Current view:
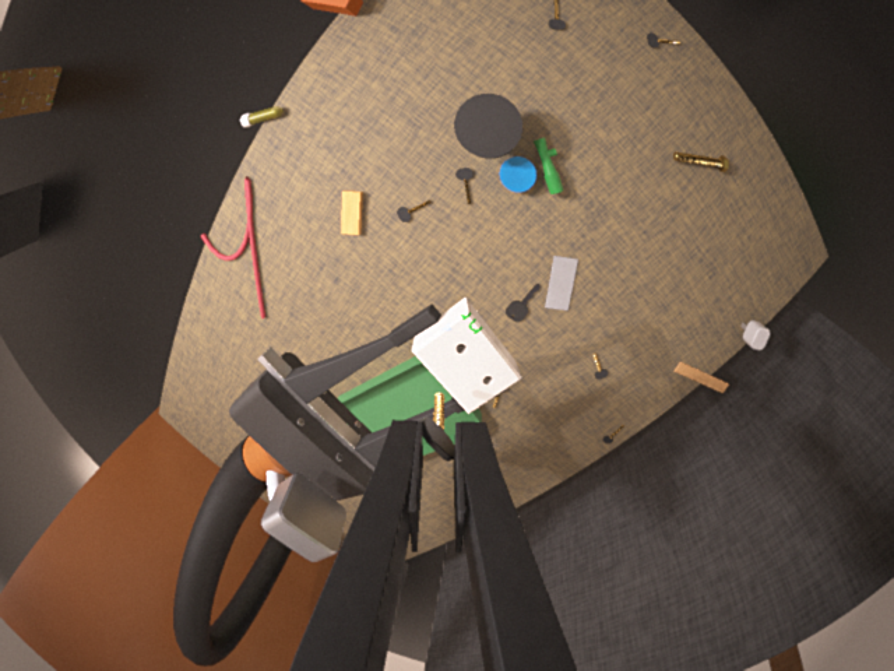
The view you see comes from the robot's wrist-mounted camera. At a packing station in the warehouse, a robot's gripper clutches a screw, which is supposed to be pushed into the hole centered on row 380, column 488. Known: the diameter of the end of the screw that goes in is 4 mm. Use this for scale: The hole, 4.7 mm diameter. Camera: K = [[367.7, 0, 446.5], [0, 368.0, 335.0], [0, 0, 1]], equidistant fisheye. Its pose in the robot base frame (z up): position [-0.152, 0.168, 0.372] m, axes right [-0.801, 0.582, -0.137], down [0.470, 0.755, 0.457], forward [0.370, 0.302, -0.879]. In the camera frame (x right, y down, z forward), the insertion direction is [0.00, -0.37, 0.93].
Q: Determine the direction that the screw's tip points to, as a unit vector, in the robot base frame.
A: [0.21, 0.06, -0.98]

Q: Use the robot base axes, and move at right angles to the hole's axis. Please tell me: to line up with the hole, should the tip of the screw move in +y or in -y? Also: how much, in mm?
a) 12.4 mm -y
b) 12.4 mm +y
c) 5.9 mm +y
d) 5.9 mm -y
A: b

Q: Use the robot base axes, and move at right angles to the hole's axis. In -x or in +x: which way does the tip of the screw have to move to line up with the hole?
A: -x

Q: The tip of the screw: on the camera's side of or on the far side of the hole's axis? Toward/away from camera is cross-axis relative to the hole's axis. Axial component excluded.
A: camera's side

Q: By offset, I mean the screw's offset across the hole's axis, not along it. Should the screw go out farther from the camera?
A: Yes

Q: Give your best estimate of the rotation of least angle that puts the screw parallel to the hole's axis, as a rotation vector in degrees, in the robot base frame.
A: [-3, 2, -1]

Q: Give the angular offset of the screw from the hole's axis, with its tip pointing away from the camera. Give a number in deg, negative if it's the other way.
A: 4

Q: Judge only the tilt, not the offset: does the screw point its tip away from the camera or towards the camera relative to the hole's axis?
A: away
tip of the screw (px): [439, 396]
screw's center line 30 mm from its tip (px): [438, 437]
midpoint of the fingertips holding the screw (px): [438, 444]
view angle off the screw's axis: 27 degrees
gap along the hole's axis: 13.8 mm
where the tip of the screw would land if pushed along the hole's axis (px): [440, 380]
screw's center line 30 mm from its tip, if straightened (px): [438, 442]
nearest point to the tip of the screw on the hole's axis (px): [491, 396]
